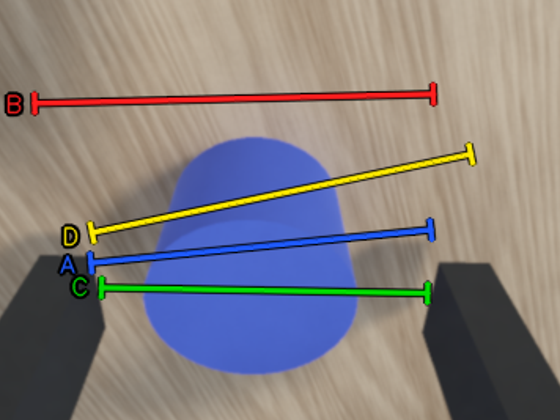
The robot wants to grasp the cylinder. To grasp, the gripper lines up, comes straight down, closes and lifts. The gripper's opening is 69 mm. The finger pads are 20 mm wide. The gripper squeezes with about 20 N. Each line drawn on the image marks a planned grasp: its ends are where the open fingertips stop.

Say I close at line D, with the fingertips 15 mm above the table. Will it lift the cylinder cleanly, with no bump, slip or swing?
Yes.
